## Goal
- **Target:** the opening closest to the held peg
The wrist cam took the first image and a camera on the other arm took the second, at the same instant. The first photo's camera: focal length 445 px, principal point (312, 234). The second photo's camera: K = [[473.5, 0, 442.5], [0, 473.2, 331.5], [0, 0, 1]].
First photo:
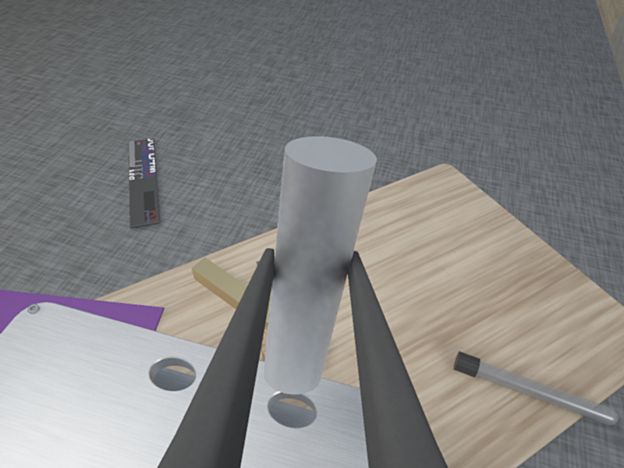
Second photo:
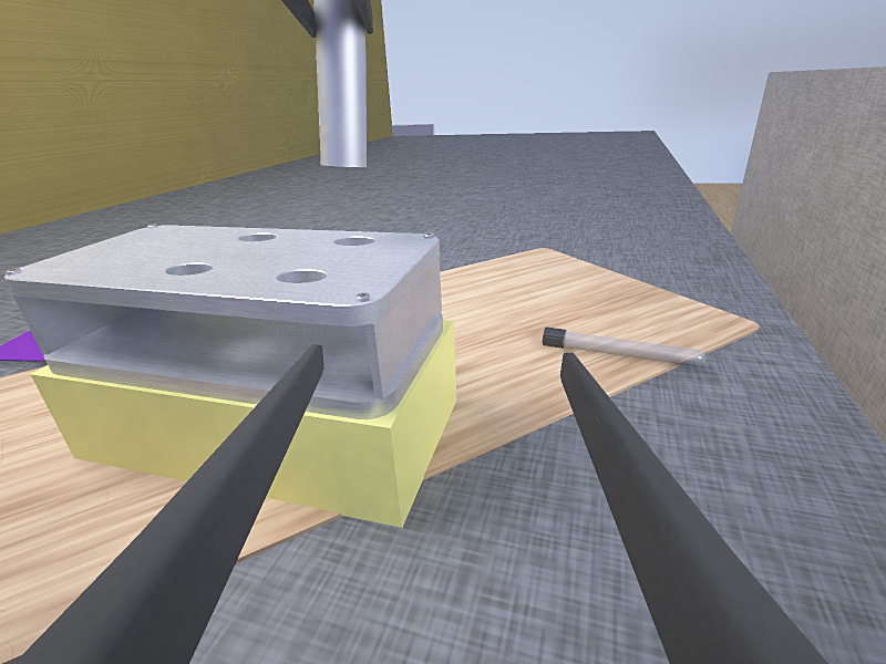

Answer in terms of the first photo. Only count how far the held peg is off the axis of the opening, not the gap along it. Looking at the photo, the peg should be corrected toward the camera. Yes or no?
No

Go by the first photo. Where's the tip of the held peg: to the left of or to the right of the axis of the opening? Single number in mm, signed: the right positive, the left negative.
+0.2

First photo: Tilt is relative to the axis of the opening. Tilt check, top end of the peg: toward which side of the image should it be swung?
Left

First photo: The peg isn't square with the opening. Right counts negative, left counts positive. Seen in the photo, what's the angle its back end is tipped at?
-6°

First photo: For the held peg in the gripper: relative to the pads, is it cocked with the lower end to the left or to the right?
left

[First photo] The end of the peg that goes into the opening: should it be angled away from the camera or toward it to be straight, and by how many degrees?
Away from the camera, 6°

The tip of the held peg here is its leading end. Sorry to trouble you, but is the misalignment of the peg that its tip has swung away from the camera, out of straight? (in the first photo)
No

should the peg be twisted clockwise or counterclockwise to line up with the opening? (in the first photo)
clockwise

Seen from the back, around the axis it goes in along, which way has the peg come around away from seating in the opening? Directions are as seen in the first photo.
Counterclockwise

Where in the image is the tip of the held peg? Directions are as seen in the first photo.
(292, 375)

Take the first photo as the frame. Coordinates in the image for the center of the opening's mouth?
(292, 408)

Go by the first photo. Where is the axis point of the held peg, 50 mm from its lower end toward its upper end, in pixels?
(311, 265)

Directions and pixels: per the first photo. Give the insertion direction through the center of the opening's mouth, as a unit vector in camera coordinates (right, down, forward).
[-0.03, 0.67, 0.74]

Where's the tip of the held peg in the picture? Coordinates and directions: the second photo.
(344, 166)

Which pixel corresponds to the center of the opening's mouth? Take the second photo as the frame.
(354, 240)

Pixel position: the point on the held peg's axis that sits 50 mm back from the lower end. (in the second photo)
(340, 18)

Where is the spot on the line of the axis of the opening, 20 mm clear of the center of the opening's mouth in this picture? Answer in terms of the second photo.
(347, 193)

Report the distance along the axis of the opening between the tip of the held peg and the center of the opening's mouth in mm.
30.9 mm

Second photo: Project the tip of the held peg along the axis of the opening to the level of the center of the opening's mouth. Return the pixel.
(354, 241)

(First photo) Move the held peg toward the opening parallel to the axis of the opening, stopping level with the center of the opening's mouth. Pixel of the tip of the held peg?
(292, 412)

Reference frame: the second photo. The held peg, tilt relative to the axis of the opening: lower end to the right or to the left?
left
